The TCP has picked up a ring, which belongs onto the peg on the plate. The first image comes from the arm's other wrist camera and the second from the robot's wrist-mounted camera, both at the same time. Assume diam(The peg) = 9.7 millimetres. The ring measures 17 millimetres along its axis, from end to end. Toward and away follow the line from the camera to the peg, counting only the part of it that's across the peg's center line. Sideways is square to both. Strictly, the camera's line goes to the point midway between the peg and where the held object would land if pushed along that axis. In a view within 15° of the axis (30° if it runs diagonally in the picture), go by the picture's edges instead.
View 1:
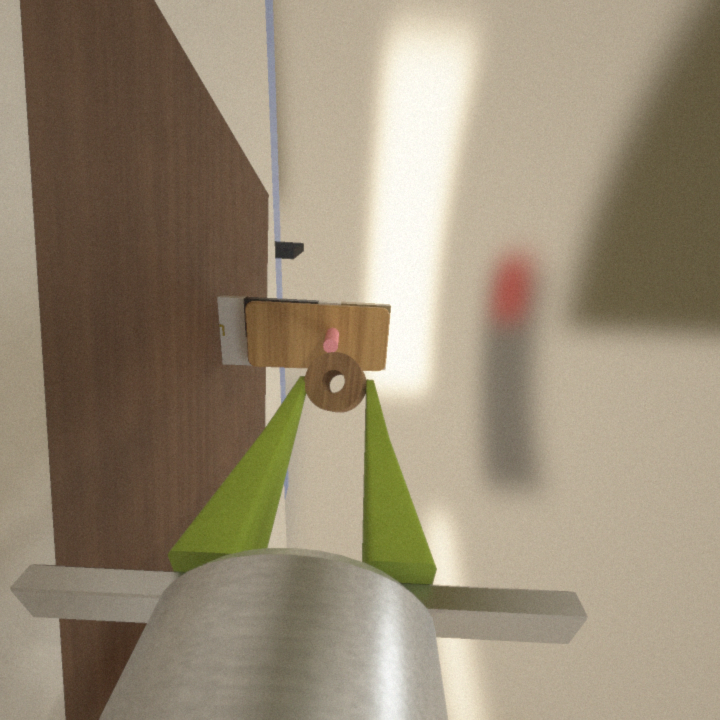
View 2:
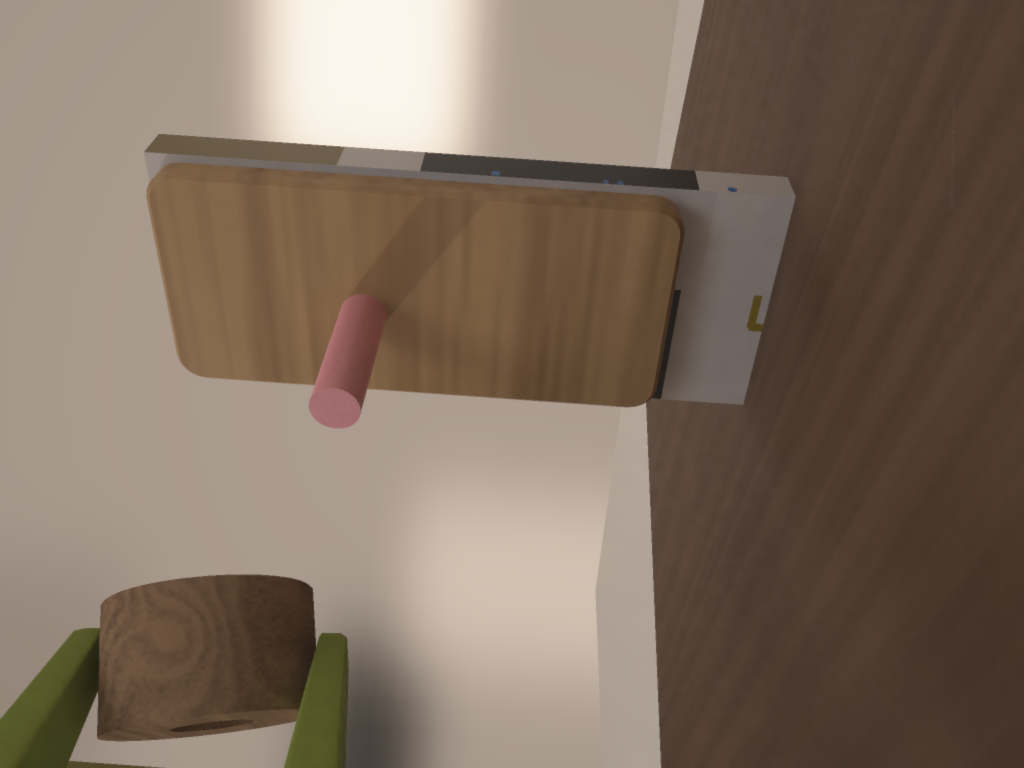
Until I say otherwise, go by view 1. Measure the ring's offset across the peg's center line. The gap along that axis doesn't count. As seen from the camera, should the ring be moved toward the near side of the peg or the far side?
near

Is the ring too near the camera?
No

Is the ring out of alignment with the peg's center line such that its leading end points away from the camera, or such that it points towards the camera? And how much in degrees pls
29.4° away

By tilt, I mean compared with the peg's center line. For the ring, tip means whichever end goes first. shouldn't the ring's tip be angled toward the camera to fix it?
yes

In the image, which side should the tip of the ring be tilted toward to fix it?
Left

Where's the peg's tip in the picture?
(330, 346)

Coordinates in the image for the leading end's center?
(340, 385)

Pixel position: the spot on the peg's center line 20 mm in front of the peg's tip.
(329, 355)

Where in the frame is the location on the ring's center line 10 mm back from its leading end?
(336, 383)

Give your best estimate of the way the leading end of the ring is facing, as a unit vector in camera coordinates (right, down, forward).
[0.14, 0.19, 0.97]

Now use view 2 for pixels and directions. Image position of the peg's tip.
(334, 408)

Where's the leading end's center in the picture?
(210, 598)

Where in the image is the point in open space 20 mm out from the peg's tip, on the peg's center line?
(312, 482)

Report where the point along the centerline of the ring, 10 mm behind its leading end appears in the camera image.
(211, 670)

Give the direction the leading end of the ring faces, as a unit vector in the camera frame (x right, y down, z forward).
[-0.13, -0.92, 0.38]

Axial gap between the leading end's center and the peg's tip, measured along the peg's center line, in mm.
50.9 mm

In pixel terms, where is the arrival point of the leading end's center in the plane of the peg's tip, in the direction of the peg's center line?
(291, 380)

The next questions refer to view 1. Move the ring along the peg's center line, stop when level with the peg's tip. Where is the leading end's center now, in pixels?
(341, 355)

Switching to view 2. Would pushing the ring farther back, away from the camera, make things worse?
No

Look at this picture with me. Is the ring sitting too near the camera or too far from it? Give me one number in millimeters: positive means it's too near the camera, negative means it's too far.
+3.3 mm
